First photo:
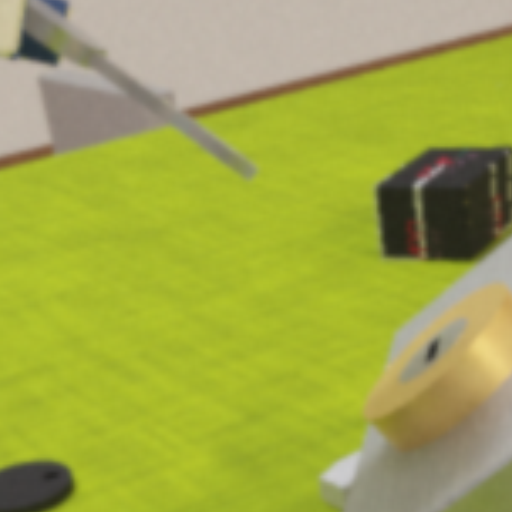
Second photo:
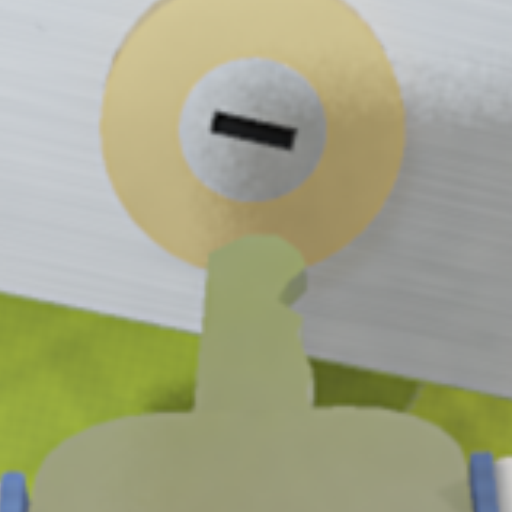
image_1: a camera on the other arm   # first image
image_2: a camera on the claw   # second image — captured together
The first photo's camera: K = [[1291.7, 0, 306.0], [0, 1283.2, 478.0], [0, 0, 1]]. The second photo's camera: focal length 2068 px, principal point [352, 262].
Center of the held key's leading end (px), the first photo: [254, 175]
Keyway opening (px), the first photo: [432, 350]
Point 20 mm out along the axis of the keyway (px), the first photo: [341, 254]
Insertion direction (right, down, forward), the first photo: [0.69, 0.68, 0.24]
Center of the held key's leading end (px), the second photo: [261, 247]
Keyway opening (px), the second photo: [253, 130]
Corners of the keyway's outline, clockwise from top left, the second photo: [214, 109], [297, 128], [292, 151], [208, 132]
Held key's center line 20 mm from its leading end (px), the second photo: [256, 374]
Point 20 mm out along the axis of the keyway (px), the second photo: [259, 181]
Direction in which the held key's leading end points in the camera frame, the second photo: [-0.02, -0.45, 0.90]
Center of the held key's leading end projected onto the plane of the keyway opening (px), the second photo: [248, 142]
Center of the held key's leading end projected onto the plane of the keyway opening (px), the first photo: [427, 354]
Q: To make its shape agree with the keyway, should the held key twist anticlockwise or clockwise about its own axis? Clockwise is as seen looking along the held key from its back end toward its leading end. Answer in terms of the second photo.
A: Clockwise
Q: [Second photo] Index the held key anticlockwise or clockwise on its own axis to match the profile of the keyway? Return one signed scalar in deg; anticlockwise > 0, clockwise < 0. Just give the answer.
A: -16
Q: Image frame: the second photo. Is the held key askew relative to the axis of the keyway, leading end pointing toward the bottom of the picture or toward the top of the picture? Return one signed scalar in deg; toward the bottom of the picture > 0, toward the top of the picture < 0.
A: -10
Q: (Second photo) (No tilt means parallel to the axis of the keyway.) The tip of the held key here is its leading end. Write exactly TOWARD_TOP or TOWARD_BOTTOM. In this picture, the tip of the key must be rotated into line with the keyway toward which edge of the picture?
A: TOWARD_BOTTOM
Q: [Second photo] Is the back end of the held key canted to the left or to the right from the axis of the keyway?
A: Left
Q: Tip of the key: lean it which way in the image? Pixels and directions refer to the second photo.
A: Left
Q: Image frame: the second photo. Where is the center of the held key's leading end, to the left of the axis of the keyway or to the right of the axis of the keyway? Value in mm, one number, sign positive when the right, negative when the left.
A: 0
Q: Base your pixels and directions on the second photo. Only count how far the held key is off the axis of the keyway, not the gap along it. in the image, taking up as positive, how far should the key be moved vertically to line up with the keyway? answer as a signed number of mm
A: +1 mm
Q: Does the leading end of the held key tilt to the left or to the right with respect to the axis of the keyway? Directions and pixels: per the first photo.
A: Right
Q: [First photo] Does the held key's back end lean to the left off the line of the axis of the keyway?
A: Yes
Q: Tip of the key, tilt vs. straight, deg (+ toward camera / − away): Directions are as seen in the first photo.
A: 4°
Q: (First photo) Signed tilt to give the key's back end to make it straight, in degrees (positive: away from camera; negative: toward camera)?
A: -4°
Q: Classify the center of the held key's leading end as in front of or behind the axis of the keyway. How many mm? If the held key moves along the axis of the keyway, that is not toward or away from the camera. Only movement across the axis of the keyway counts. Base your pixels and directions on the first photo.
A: 1 mm behind
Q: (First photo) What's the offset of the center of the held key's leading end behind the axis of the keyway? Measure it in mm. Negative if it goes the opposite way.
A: 1
